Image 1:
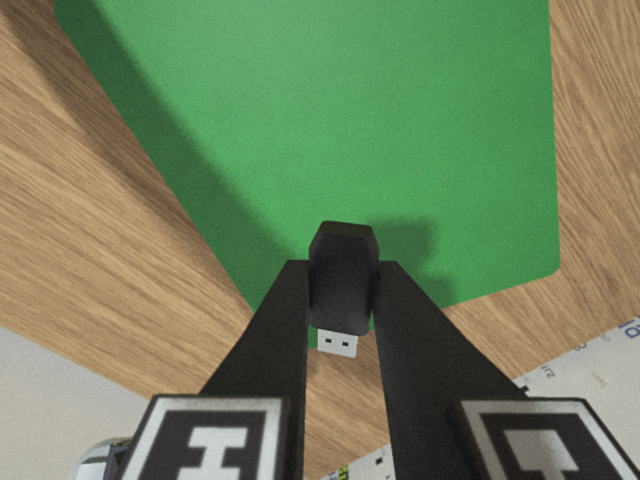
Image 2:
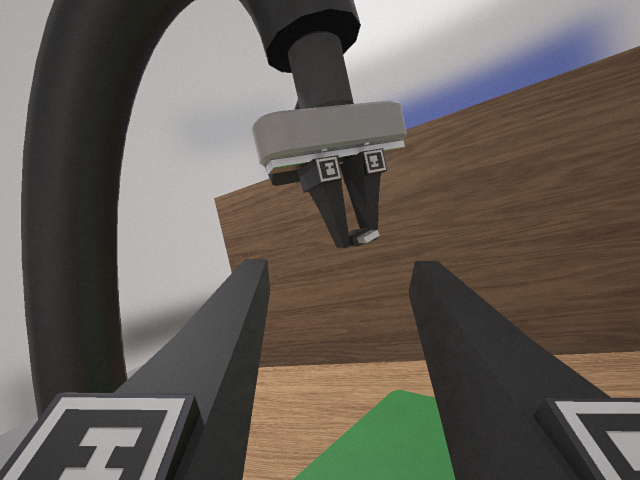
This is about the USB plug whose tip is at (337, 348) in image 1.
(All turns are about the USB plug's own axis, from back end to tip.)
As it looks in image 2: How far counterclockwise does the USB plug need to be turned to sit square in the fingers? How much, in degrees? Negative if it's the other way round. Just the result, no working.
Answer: -13
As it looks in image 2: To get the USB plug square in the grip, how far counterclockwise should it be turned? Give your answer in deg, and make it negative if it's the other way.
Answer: -13
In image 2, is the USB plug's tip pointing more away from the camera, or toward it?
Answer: Toward
